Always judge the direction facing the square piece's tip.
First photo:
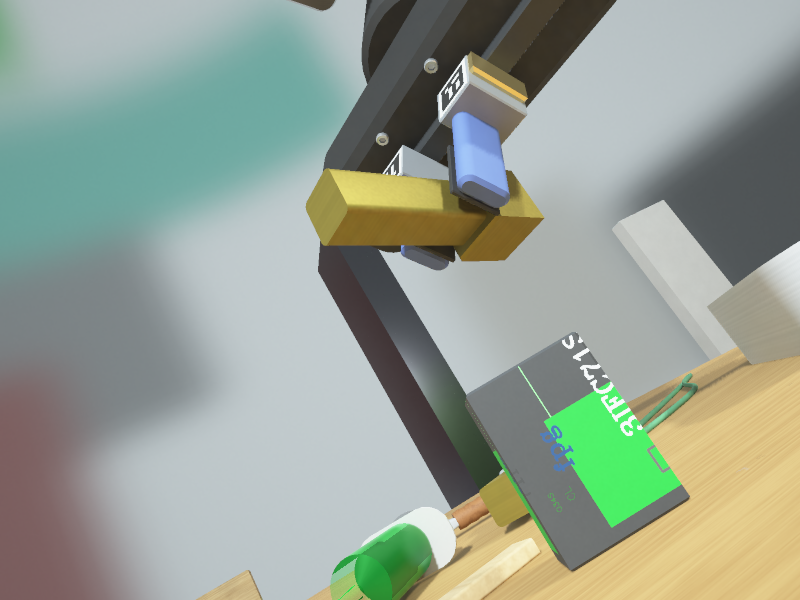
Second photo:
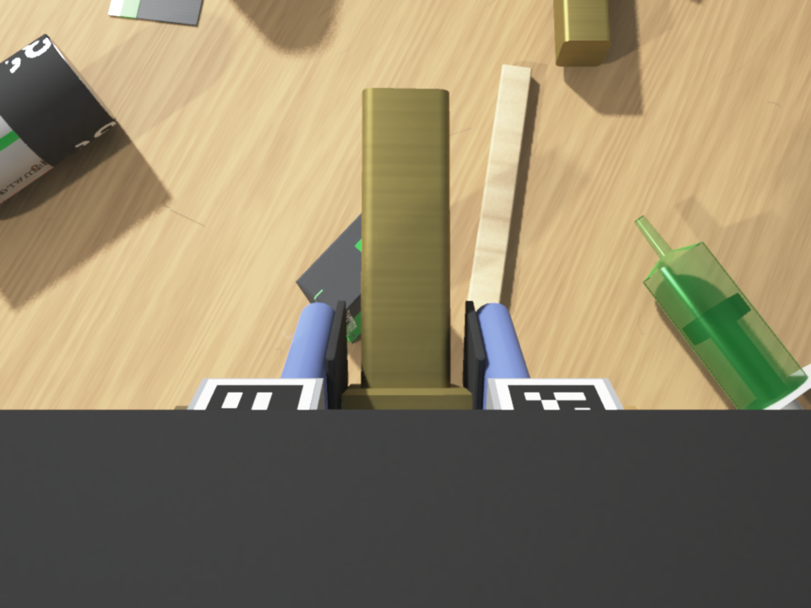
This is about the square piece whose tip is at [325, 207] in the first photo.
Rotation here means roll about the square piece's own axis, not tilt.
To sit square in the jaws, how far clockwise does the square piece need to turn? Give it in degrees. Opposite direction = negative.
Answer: 3

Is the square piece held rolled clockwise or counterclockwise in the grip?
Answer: counterclockwise

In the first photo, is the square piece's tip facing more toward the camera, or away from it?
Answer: toward
